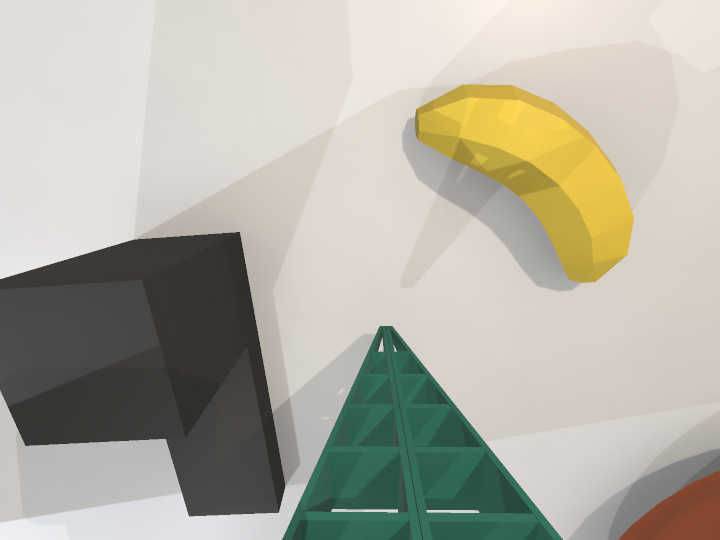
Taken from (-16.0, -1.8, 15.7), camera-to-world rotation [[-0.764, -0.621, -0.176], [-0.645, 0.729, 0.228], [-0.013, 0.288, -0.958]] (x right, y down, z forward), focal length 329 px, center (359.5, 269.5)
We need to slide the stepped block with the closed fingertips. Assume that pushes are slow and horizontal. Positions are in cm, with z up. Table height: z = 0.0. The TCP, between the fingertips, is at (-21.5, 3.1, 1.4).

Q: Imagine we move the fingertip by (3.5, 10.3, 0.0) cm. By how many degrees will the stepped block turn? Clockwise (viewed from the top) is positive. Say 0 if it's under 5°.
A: 24
